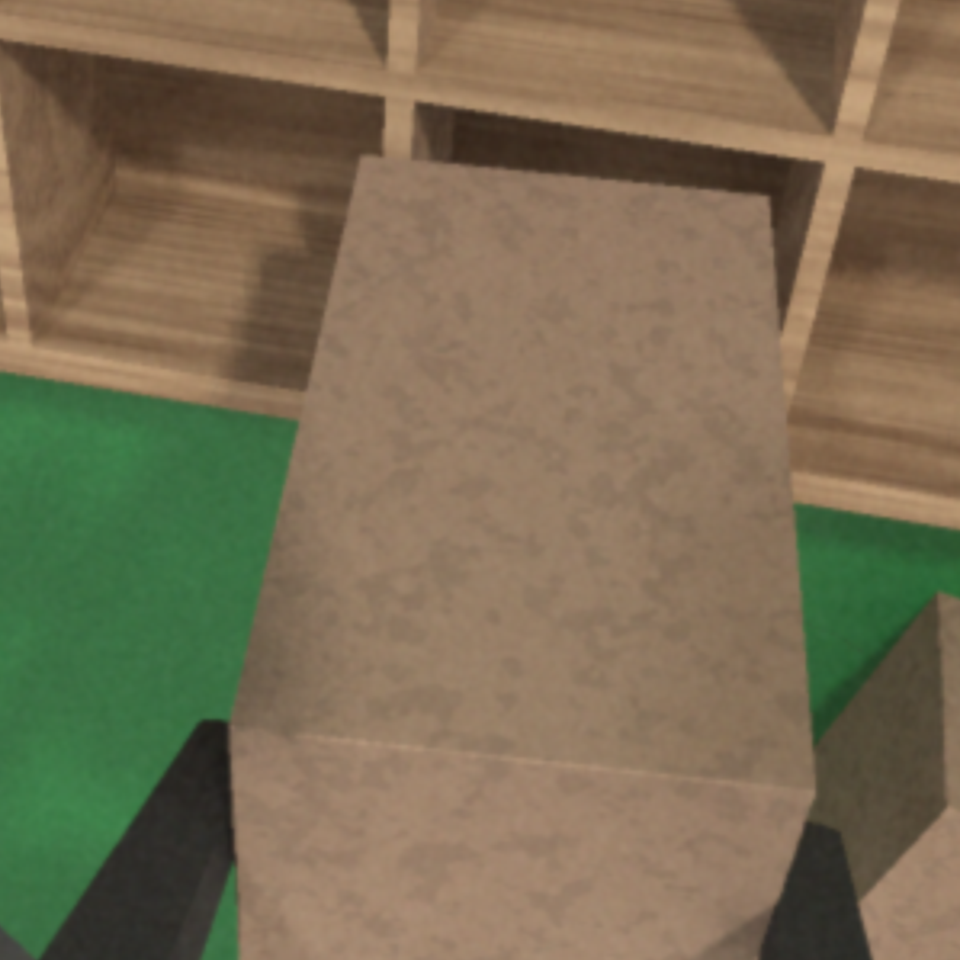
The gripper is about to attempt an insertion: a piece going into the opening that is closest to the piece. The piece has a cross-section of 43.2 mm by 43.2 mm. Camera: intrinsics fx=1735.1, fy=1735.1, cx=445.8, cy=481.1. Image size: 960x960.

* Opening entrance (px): (592, 295)
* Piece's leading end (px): (544, 334)
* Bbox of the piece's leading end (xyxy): [352, 153, 768, 490]
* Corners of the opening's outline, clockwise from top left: (413, 100), (825, 162), (748, 464), (396, 406)
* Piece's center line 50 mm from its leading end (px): (518, 666)
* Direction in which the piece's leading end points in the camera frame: [0.09, -0.68, 0.73]
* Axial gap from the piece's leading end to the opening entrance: 9.4 mm
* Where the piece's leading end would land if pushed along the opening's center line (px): (554, 284)
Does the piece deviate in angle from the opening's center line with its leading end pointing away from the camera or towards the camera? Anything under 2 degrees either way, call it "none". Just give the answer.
none
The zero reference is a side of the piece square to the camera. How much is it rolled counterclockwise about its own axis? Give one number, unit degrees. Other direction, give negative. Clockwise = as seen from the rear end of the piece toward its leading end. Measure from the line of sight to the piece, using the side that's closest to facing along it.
-2
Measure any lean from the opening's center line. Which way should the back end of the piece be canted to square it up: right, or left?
It should be canted left.
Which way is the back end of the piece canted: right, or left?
It's canted right.
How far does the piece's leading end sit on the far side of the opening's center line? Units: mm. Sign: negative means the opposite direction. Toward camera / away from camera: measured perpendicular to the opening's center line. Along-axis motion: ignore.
-0.5
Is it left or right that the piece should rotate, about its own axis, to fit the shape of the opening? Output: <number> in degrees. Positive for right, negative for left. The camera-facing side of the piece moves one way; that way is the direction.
0
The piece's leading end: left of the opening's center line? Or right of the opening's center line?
Left
